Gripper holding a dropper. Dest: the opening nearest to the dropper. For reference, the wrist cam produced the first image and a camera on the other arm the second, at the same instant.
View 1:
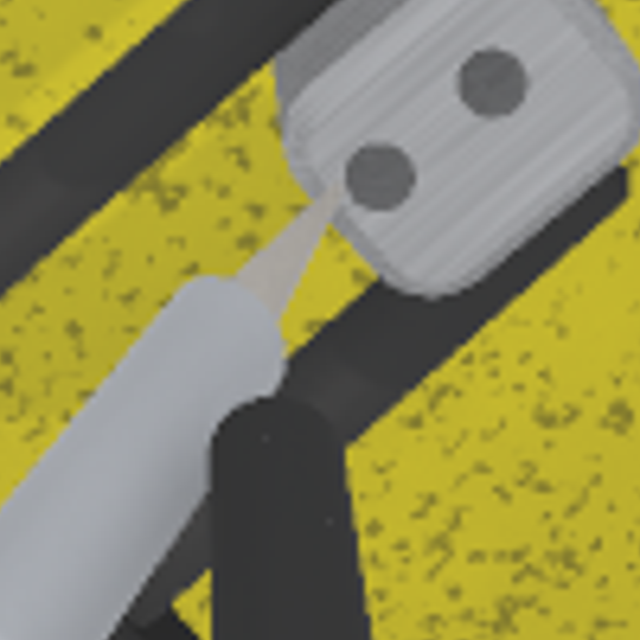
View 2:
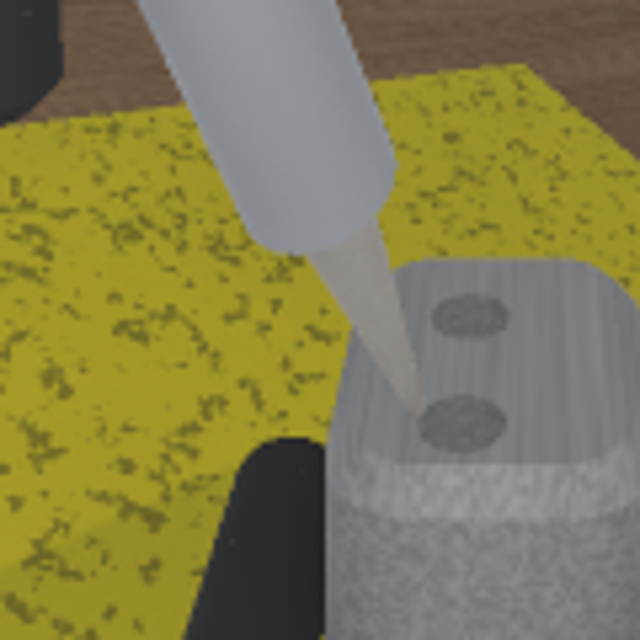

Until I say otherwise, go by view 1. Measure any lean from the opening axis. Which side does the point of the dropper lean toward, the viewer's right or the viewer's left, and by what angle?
The viewer's right, 27°
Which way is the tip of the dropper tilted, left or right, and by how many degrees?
Right, 27 degrees
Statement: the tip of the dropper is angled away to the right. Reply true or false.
true
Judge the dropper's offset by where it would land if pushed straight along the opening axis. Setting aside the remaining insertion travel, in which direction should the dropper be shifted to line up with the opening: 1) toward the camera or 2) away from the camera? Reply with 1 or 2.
2
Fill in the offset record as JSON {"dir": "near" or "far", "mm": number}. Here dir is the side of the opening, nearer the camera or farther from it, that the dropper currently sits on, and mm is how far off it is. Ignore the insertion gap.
{"dir": "near", "mm": 1.3}
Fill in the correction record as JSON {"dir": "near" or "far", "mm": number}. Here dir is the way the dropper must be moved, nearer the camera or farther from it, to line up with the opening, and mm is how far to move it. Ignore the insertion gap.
{"dir": "far", "mm": 1.3}
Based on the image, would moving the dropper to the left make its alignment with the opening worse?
Yes
